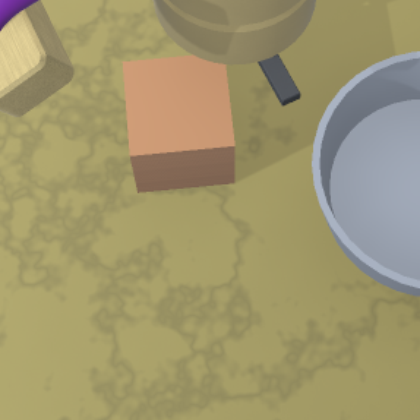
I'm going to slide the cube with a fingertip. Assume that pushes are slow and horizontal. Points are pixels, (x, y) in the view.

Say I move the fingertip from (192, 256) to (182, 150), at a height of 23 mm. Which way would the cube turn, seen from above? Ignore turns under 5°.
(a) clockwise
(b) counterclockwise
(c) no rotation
c
